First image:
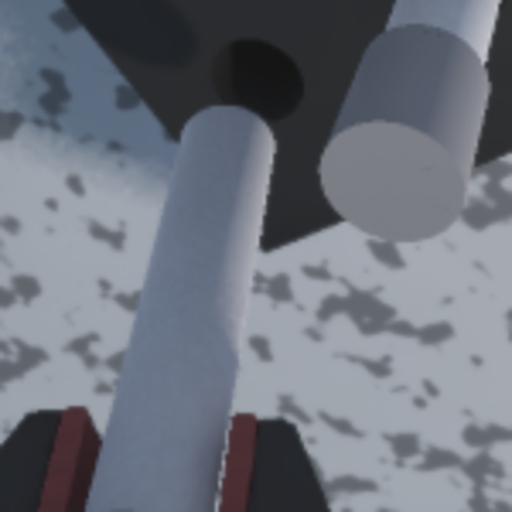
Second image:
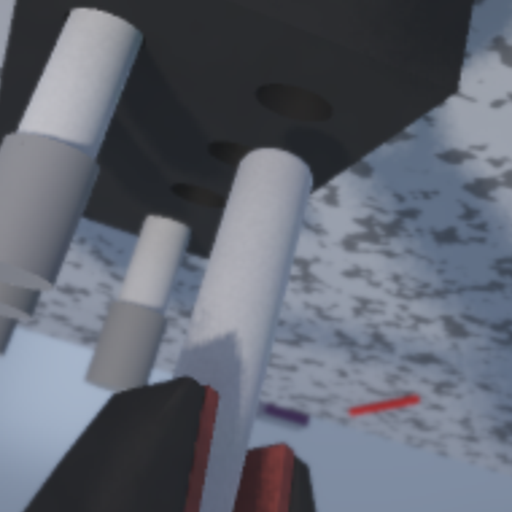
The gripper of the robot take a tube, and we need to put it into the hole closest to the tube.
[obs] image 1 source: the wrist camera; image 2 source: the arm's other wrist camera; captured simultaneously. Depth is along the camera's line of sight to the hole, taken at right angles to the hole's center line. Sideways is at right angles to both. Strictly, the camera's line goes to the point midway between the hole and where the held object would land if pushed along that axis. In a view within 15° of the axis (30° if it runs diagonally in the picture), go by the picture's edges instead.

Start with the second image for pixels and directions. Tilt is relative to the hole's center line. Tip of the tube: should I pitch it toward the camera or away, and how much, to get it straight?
Toward, 13°
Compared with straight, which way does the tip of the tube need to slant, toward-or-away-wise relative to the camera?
Toward the camera
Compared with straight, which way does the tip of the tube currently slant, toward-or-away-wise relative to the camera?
Away from the camera
